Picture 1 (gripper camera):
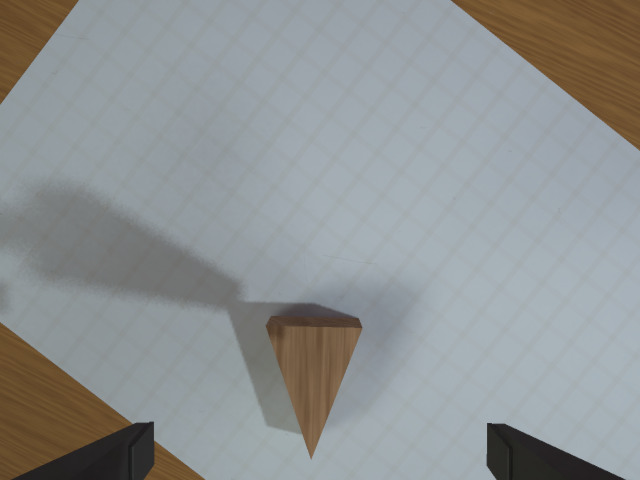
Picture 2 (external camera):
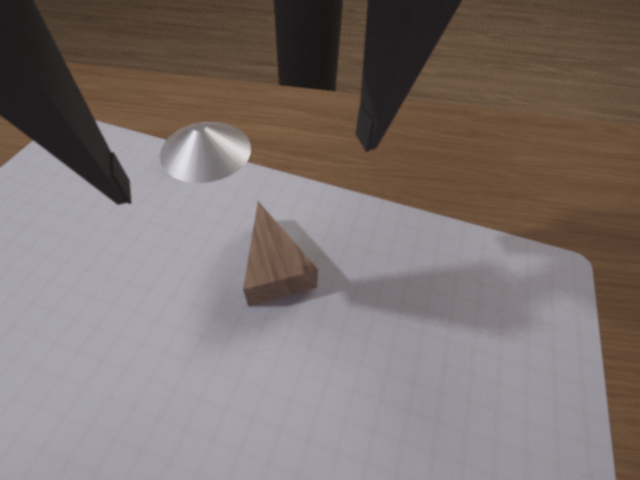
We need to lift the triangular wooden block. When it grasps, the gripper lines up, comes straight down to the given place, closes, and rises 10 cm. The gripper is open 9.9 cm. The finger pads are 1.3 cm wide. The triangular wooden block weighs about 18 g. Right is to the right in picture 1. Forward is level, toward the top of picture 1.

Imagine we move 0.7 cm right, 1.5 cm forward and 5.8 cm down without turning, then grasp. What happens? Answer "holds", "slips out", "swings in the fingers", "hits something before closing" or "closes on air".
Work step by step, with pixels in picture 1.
Open fingertips: (219, 344) and (454, 345)
Their height above the table: 3.3 cm
Way in: clear.
Between the pads: nothing. They close 1.0 cm short of it.
Answer: closes on air

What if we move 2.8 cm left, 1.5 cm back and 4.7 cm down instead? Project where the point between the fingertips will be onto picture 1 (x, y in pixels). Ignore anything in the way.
(249, 425)

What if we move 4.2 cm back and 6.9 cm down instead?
(320, 463)

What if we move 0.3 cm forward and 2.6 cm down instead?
(320, 400)

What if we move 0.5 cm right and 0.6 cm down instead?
(336, 434)

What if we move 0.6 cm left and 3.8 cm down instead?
(304, 396)

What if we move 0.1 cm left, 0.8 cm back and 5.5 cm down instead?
(318, 400)

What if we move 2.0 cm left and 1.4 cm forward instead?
(254, 398)
